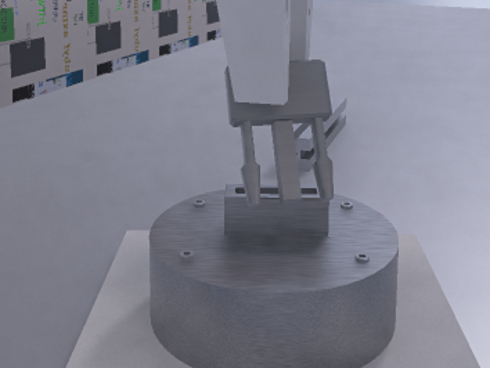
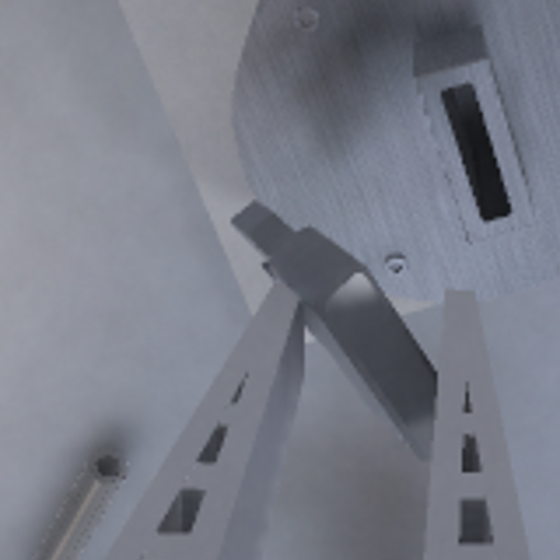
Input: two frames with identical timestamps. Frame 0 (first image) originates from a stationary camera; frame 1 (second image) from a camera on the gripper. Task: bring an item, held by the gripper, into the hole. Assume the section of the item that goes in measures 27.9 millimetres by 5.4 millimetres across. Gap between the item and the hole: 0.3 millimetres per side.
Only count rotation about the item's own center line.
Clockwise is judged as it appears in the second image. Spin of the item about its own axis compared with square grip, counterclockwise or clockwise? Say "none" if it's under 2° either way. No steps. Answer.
counterclockwise
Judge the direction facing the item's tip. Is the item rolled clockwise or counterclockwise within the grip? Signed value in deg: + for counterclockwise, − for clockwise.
-36
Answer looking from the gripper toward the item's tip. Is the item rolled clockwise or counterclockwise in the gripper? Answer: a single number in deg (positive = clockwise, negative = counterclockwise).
-36
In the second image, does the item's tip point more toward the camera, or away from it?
away
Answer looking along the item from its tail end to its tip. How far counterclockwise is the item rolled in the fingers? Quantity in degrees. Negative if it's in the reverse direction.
36
